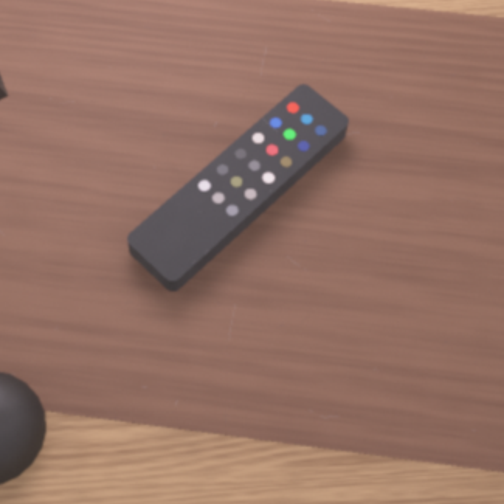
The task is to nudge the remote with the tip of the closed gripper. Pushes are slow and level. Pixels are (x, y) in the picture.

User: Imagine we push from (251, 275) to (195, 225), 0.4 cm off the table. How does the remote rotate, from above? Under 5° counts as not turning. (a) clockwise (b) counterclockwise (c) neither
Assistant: a
